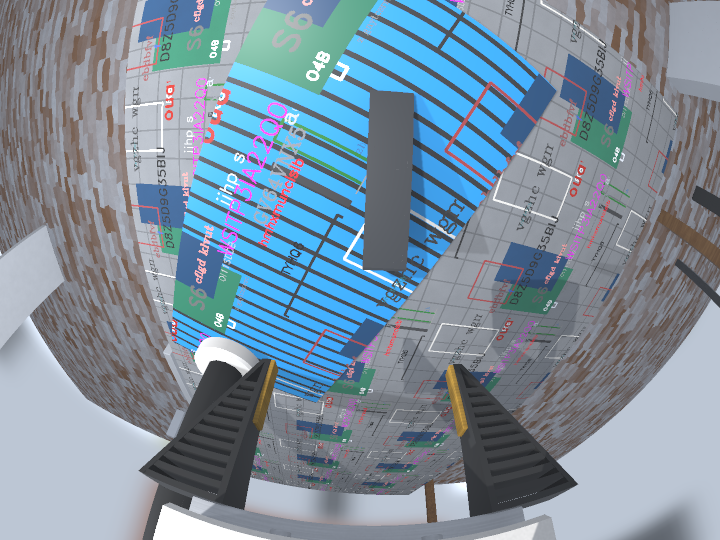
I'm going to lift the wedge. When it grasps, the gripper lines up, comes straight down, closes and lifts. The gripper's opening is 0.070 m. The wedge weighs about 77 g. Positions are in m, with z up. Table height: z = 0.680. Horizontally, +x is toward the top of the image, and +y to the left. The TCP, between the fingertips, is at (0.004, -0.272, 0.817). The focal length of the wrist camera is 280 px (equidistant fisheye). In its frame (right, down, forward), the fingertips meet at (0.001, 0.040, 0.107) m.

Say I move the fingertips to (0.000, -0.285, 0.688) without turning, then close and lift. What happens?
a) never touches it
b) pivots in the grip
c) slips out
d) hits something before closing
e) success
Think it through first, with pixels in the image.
Open fingertips: (337, 237) and (425, 240)
Their height above the table: 0.008 m
Way in: clear.
The fingers overlap it by 0.036 m from their tips.
Width at the pads: 0.029 m
Once gripped, the pads press on it head-on.
Weight: about 77 g
Center of mass: (386, 198), 0.035 m horizontally from the middle of where it's gripped
The pads can hold that.
Answer: e

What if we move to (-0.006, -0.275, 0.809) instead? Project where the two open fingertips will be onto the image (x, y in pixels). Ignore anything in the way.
(292, 366) and (444, 369)

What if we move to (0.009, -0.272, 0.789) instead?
(289, 312) and (437, 316)

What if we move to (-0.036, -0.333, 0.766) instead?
(404, 344) and (503, 341)

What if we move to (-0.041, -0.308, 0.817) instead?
(363, 420) and (489, 414)
